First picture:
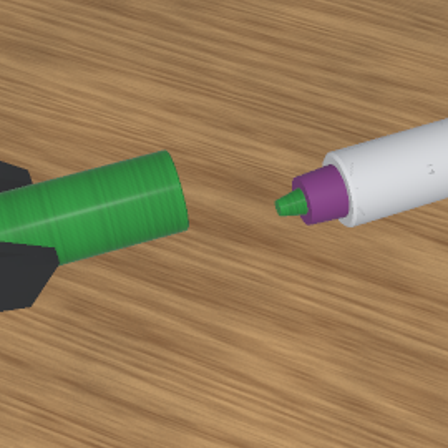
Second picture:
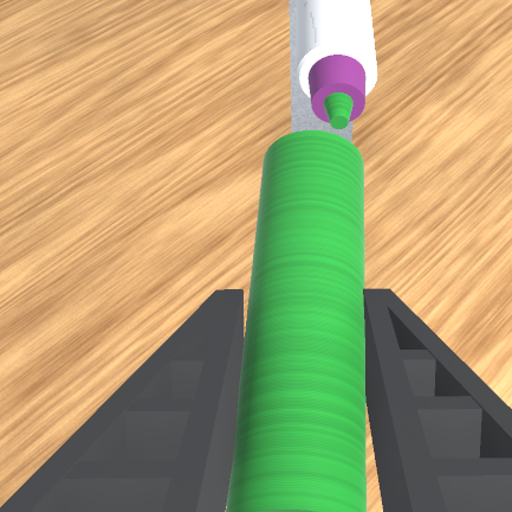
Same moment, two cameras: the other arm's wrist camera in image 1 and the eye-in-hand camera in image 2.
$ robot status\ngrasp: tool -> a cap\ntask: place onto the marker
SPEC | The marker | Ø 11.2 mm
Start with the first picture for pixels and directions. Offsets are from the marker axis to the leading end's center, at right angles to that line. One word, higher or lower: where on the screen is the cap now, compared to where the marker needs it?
higher
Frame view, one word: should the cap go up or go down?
down
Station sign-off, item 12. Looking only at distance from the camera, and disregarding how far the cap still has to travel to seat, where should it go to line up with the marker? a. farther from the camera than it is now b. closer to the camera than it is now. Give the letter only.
a
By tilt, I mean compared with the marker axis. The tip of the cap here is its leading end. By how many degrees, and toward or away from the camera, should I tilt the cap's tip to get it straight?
3.2 degrees, away from the camera.
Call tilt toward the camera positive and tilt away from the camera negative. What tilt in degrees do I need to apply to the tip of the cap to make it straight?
-3.2°
